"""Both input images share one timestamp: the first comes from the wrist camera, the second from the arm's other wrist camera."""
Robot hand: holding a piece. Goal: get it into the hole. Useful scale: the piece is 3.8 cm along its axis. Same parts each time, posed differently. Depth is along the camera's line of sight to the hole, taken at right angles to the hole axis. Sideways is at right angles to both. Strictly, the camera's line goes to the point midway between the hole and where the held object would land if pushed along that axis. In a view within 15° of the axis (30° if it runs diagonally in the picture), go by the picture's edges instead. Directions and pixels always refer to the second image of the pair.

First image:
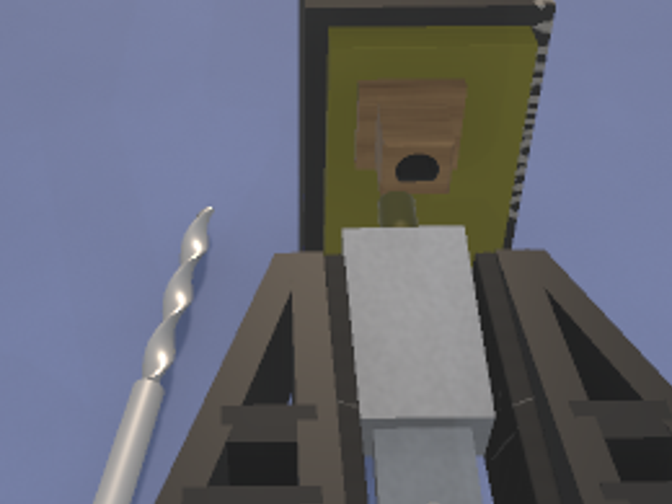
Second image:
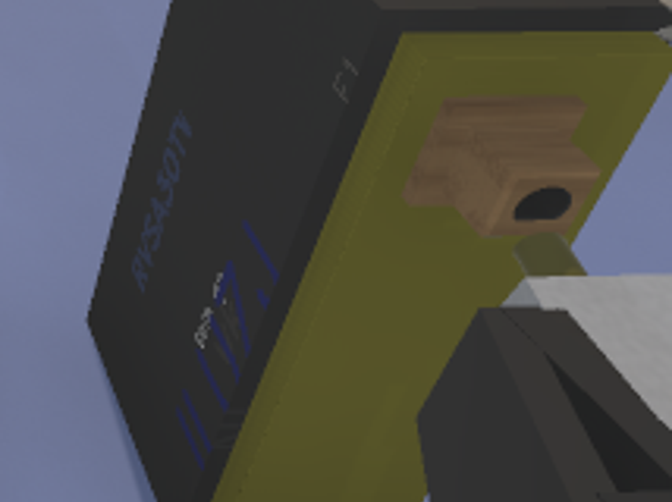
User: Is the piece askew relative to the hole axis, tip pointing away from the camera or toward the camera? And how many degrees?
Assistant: 8° toward
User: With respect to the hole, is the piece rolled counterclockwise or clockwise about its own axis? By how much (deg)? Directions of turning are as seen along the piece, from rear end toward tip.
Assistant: 2° counterclockwise
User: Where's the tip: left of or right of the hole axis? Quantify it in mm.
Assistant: 2 mm left
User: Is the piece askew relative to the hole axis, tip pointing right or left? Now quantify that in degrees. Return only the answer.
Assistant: 9° right

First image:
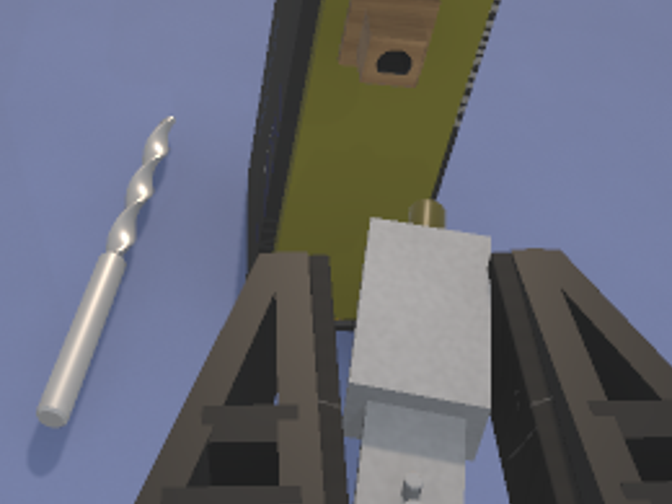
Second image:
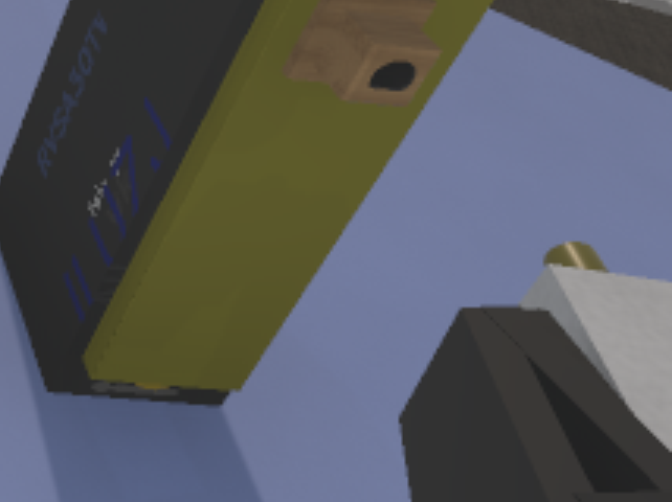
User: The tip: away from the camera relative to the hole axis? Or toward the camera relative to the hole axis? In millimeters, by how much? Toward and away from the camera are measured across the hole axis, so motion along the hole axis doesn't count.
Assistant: 1 mm toward
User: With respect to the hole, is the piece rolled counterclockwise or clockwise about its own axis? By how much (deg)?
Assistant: 5° counterclockwise
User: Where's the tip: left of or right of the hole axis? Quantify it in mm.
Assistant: 1 mm right
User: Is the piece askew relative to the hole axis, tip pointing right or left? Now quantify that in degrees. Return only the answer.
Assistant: 9° right
